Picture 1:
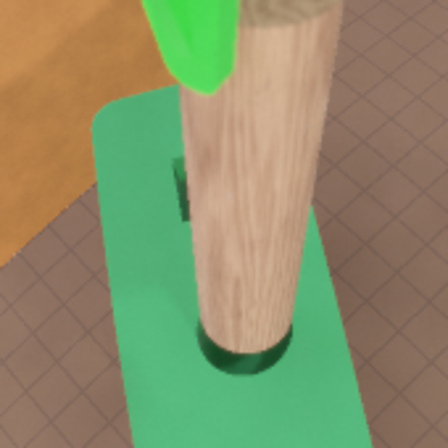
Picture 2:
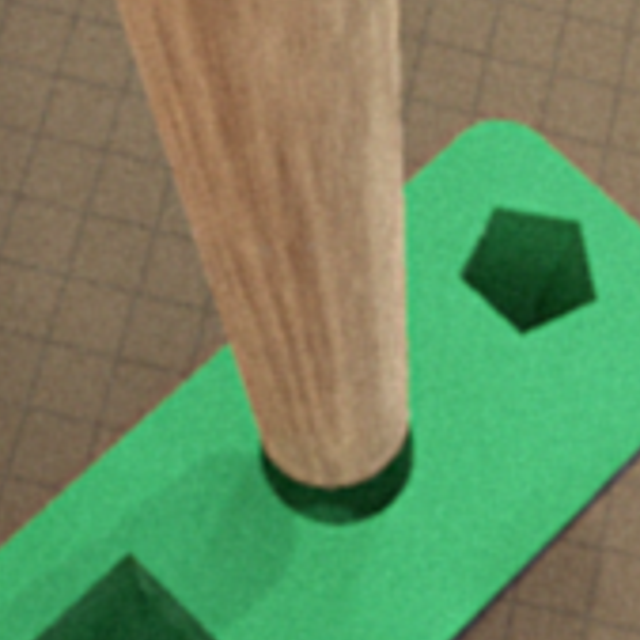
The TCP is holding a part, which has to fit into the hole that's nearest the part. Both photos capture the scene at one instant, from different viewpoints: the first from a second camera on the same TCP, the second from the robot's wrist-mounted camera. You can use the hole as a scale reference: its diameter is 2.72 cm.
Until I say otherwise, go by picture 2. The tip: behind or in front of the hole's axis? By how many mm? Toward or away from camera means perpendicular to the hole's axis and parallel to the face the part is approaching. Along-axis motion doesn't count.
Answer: Behind, 0.9 mm

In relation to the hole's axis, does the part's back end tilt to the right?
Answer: No

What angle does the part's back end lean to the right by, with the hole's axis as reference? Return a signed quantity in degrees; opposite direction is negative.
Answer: -9
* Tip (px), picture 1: (246, 310)
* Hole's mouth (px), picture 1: (244, 329)
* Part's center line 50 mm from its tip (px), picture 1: (249, 203)
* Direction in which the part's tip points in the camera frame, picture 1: [-0.07, 0.33, 0.94]
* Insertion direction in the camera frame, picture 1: [0.06, 0.24, 0.97]
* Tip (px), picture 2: (332, 415)
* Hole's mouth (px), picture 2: (337, 449)
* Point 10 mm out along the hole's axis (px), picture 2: (342, 429)
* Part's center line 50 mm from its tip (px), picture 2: (303, 248)
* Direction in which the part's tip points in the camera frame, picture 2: [0.10, 0.27, 0.96]
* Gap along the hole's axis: 12.9 mm
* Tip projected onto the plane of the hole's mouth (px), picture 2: (326, 441)
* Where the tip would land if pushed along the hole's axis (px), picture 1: (252, 326)
